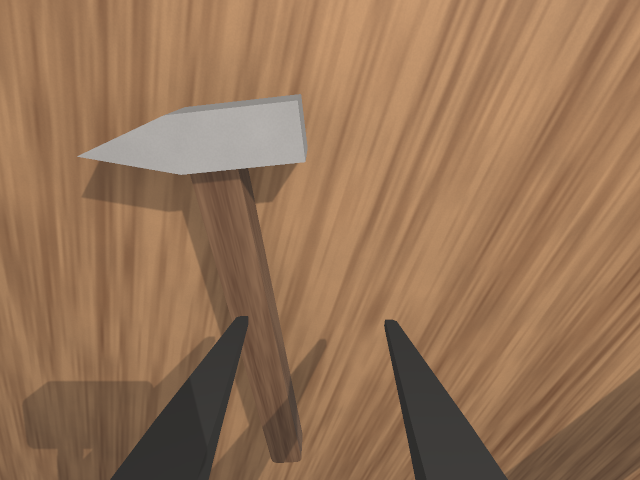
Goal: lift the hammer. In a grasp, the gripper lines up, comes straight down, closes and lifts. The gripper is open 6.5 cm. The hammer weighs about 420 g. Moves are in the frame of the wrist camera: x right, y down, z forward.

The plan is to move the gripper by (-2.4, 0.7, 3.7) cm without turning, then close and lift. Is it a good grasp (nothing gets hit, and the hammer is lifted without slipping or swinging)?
No.

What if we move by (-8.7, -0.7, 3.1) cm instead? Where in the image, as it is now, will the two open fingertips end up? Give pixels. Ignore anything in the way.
(105, 294) and (221, 296)

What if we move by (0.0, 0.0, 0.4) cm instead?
(250, 317) and (383, 320)

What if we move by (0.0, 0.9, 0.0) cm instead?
(248, 338) and (384, 341)

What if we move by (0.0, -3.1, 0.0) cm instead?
(248, 254) and (384, 257)

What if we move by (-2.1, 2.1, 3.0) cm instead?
(221, 343) and (336, 346)

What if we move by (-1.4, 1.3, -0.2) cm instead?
(218, 347) and (356, 350)

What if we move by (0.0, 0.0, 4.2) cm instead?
(262, 303) and (371, 305)

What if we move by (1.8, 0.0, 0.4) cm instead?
(287, 317) and (419, 320)
